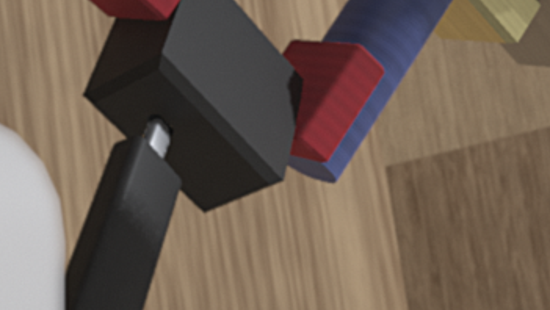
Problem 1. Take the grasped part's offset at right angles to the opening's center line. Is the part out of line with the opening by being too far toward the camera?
Yes
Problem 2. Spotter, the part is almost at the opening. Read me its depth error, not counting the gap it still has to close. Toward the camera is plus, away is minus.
+1.1 mm
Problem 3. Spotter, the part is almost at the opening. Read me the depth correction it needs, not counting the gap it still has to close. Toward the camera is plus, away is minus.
-1.1 mm
